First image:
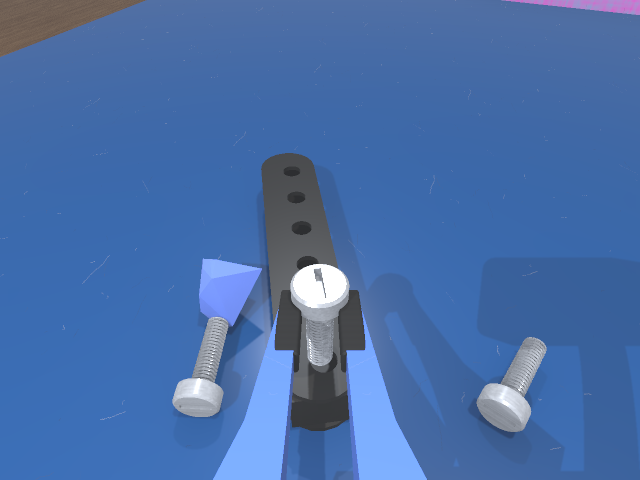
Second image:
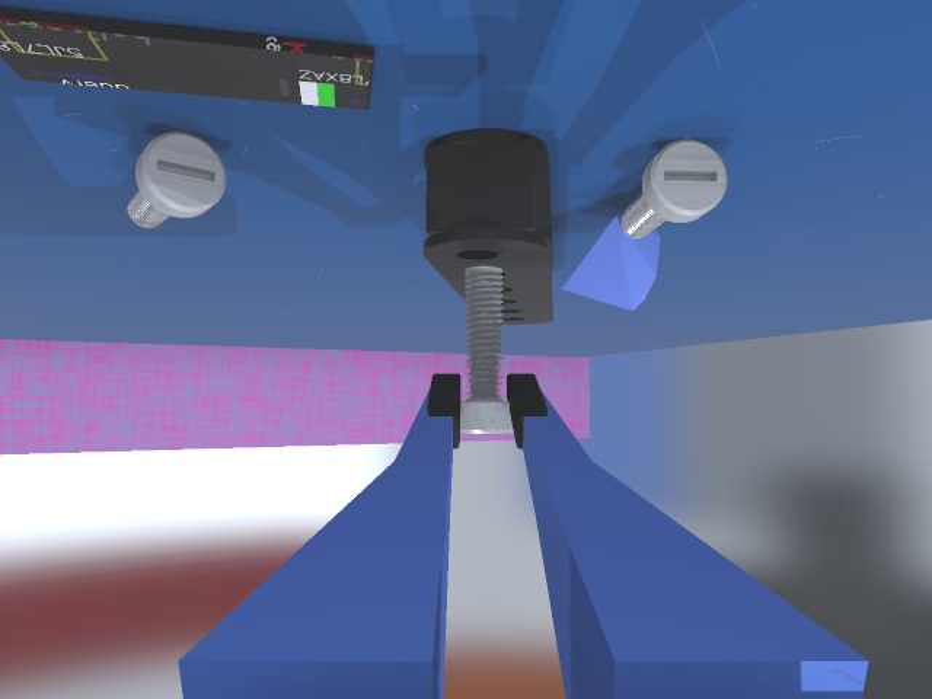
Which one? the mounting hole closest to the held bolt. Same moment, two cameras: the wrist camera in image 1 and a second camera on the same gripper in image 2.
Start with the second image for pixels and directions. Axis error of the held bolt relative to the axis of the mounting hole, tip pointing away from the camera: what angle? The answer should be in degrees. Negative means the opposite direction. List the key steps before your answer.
If it were straight, the held bolt would be seen about 78° from end-on
It's seen about 79° from end-on
Its rear end leans 79 - 78 = 1° farther from the camera, so its tip points closer to the camera
Answer: -1
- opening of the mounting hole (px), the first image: (324, 360)
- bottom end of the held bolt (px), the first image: (320, 355)
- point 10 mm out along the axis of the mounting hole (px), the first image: (324, 345)
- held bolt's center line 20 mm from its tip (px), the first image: (320, 323)
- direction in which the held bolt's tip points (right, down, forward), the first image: [0.00, 0.74, 0.67]
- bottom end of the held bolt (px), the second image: (483, 269)
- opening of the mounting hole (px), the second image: (477, 255)
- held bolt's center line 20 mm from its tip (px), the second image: (484, 347)
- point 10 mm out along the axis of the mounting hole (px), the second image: (477, 293)
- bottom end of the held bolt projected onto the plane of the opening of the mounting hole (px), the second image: (483, 254)
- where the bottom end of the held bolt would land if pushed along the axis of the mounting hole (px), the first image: (320, 360)
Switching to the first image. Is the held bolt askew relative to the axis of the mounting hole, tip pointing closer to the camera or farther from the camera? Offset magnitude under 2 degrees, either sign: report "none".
none
